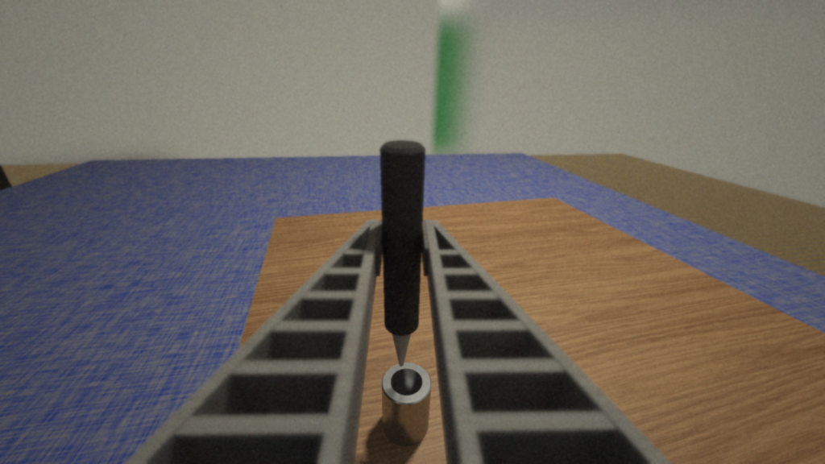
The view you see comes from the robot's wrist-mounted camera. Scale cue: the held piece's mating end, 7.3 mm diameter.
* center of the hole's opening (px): (406, 381)
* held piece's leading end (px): (401, 364)
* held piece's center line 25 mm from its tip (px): (401, 309)
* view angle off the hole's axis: 40.0 degrees
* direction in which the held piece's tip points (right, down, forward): [-0.02, 0.89, 0.46]
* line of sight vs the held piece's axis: 40.0 degrees
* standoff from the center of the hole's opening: 7.5 mm
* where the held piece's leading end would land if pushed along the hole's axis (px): (401, 380)
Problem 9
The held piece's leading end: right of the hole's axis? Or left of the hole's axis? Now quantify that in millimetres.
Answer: 1.9 mm left
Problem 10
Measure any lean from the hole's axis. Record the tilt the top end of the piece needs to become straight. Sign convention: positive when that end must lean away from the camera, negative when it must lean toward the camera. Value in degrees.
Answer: 2.4°
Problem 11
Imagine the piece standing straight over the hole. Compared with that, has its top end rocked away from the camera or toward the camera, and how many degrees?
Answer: Toward the camera, 2.4 degrees.
